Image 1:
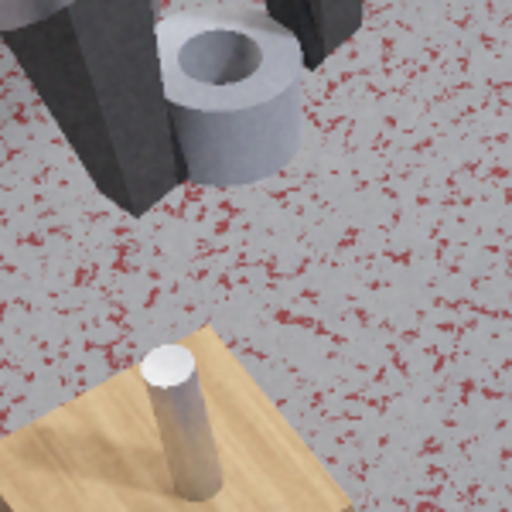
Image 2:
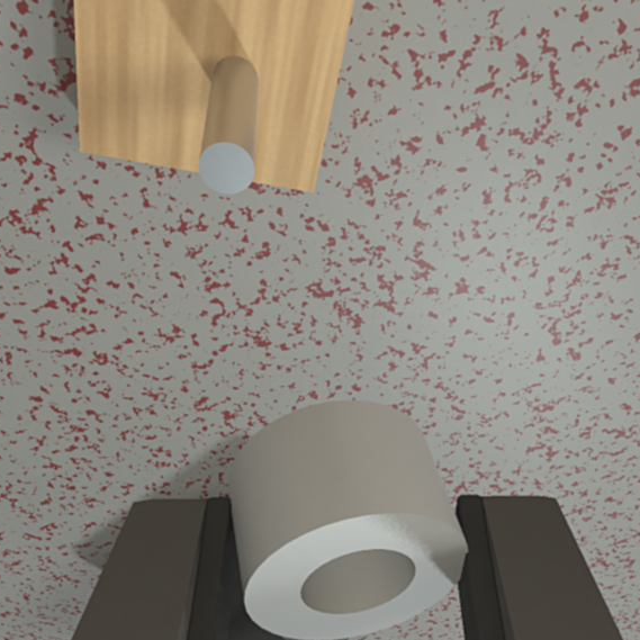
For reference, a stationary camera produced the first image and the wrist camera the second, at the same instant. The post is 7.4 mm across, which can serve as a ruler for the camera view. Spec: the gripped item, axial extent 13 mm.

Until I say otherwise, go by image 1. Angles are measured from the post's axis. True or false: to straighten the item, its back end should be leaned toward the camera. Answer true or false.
true
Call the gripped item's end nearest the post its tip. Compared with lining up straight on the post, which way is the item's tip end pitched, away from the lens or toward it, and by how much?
Toward the lens, 5°
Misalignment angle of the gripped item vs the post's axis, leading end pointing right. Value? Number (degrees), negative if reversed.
-8
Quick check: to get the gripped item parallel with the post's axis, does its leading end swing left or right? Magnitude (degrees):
right, 8°
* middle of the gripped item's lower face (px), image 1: [223, 134]
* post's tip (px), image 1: [167, 365]
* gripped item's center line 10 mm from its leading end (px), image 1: [220, 76]
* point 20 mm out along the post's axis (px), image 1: [144, 276]
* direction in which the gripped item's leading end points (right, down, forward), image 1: [-0.10, 0.71, 0.70]
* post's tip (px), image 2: [226, 168]
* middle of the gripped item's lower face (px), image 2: [329, 470]
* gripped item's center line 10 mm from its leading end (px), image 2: [350, 552]
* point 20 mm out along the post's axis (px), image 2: [218, 255]
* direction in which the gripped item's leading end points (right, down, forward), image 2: [-0.21, -0.72, 0.66]
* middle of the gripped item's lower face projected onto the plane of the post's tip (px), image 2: [315, 223]
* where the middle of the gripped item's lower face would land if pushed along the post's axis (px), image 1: [271, 347]
